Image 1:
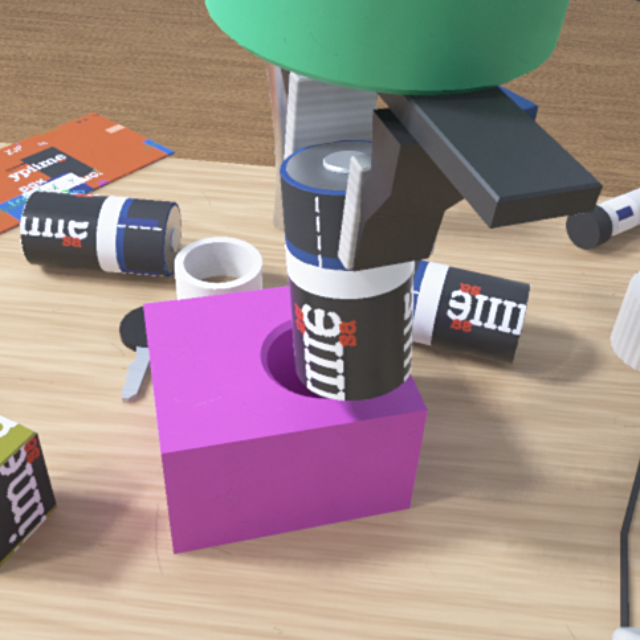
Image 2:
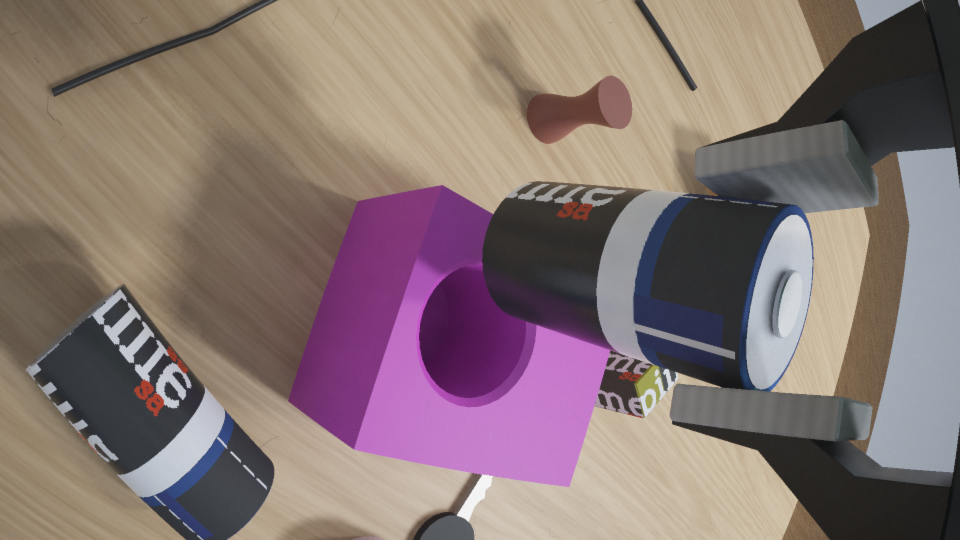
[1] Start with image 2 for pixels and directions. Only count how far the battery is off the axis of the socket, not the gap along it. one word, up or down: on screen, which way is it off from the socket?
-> up
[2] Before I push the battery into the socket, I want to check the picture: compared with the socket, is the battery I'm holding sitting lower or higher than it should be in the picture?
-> higher
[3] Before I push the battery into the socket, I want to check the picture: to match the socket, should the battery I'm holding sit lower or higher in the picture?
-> lower
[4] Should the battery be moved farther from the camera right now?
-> No
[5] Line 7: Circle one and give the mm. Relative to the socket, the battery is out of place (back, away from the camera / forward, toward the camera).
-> Back, away from the camera, 2.4 mm
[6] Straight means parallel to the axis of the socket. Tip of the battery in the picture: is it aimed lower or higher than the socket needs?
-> higher
